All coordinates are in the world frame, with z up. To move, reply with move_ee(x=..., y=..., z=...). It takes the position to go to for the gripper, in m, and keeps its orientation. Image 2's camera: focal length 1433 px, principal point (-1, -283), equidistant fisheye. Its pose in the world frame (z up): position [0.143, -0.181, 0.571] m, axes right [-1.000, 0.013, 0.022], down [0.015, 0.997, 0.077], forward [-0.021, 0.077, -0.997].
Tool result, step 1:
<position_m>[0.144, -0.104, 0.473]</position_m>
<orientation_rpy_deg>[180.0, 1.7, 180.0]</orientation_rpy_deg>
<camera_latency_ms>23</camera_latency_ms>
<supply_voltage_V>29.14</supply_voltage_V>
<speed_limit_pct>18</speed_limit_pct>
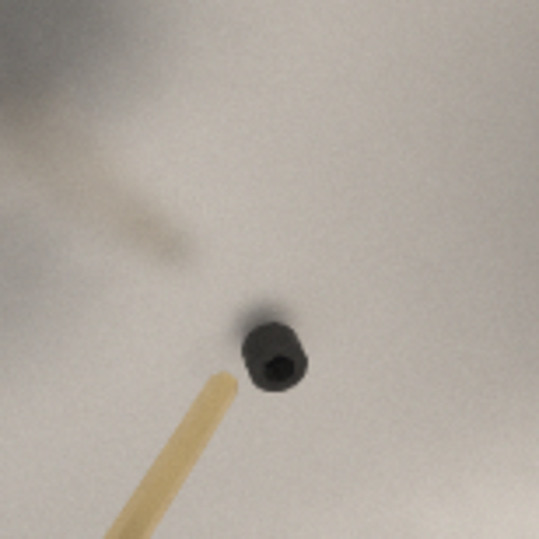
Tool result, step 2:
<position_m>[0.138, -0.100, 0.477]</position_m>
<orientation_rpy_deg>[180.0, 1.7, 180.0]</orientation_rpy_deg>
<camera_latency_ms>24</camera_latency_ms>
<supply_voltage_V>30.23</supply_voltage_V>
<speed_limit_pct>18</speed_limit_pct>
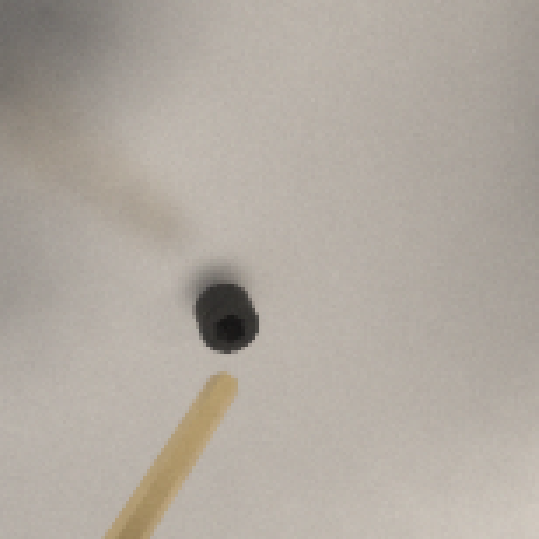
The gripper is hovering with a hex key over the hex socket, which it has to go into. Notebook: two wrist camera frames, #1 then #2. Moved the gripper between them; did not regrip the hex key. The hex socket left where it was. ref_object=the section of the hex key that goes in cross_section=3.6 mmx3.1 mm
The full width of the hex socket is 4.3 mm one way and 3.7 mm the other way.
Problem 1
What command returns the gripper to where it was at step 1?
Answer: move_ee(x=0.144, y=-0.104, z=0.473)
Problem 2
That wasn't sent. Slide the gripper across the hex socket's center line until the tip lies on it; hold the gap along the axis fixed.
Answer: move_ee(x=0.135, y=-0.099, z=0.477)
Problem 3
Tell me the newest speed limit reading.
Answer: 18%
